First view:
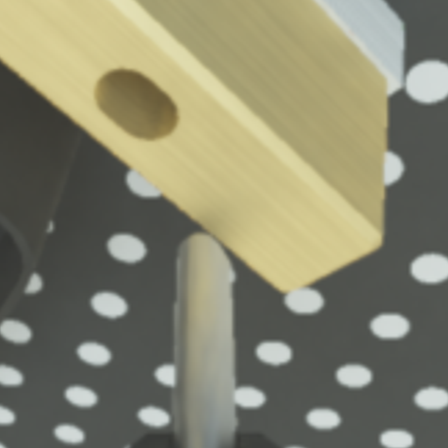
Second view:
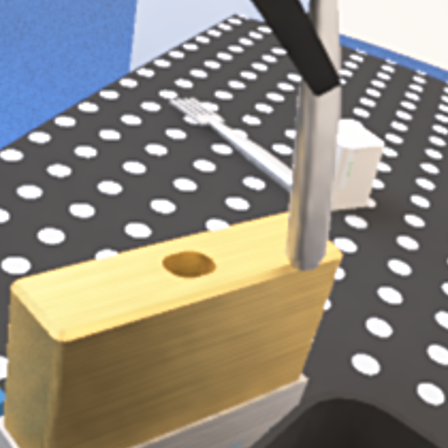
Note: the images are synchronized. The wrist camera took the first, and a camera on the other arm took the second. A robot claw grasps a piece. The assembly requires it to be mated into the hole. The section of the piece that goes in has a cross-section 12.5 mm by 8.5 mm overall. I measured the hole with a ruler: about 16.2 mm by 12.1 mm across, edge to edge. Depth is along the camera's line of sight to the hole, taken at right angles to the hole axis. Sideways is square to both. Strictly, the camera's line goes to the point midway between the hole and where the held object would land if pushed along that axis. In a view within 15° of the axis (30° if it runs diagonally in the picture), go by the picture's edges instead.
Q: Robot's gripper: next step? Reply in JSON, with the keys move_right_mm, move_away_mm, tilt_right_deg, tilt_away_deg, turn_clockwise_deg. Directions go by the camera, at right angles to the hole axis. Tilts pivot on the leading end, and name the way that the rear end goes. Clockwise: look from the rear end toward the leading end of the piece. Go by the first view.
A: {"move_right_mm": -18.6, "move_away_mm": -29.5, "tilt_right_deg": -6, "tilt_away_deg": 10, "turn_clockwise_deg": -17}
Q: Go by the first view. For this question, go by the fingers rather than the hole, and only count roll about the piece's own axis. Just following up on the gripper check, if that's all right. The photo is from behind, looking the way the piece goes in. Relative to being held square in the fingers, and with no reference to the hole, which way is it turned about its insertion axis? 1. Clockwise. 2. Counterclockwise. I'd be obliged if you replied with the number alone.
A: 2
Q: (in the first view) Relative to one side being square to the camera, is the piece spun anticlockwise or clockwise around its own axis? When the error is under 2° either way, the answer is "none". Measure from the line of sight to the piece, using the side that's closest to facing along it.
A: anticlockwise
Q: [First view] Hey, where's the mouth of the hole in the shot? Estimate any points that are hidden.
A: (136, 105)
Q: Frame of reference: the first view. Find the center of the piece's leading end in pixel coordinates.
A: (204, 247)
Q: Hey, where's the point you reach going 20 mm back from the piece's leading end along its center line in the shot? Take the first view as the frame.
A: (204, 313)
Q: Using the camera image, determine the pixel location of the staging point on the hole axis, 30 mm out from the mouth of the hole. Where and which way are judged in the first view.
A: (100, 225)
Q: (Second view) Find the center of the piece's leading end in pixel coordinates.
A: (304, 266)
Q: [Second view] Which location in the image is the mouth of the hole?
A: (189, 264)
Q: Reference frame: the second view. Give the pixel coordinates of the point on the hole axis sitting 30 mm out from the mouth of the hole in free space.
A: (208, 167)
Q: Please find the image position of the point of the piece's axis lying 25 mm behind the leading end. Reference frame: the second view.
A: (312, 183)
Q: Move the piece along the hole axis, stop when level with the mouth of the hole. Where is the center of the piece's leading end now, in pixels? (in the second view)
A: (303, 268)
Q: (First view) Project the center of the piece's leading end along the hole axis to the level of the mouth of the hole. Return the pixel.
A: (204, 244)
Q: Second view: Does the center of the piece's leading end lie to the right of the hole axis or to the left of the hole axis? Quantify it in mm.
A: 31.6 mm right
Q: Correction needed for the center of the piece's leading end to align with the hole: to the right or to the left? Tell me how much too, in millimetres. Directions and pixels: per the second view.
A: 31.6 mm left
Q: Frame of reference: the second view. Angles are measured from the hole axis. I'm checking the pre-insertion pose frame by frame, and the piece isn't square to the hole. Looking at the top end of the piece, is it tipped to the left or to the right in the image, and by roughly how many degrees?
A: To the left, about 9°
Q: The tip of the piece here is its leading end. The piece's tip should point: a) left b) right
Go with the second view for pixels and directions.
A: a
